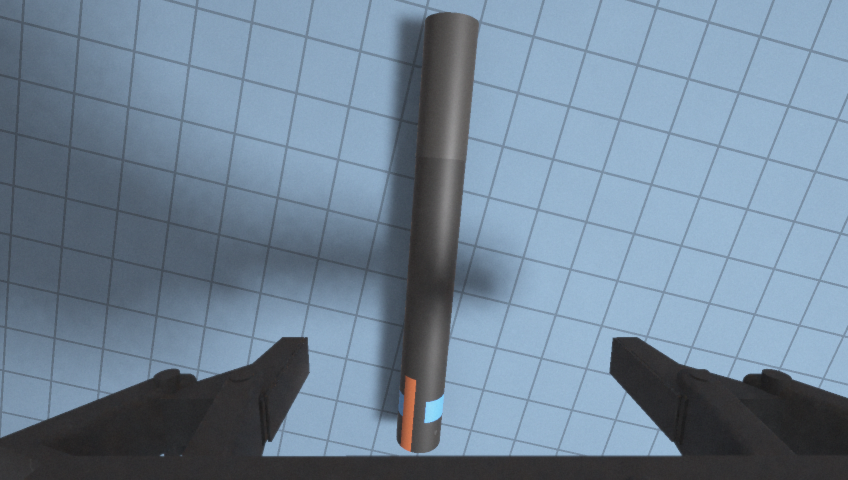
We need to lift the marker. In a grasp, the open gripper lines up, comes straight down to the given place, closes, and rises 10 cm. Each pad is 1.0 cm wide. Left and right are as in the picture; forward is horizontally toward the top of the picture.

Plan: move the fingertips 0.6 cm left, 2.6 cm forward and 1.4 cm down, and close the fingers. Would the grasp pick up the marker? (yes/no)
no
